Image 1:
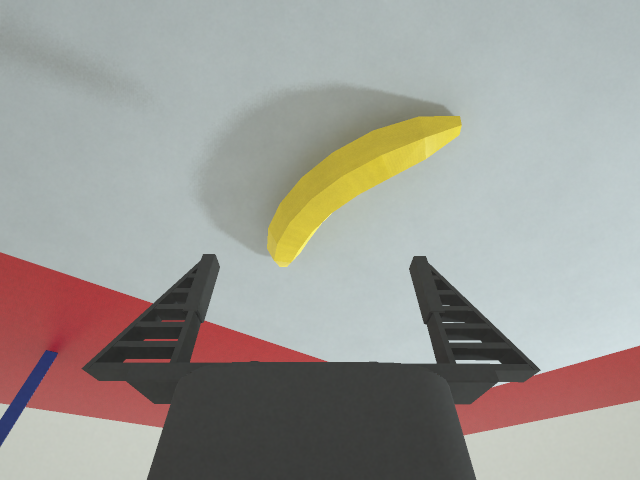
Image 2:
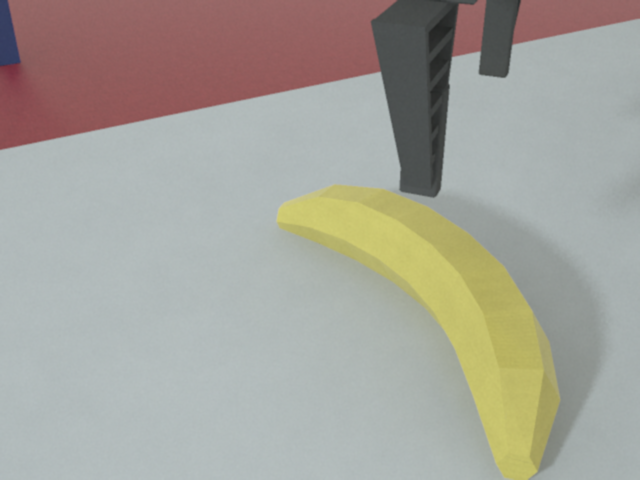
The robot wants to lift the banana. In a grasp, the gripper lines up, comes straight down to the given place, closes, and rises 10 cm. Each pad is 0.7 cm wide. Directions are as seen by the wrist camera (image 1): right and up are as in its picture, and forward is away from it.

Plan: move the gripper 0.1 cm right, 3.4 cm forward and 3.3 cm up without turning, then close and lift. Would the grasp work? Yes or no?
No

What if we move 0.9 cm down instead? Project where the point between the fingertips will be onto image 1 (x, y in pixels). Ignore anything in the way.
(315, 280)

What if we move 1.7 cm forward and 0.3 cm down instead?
(315, 265)
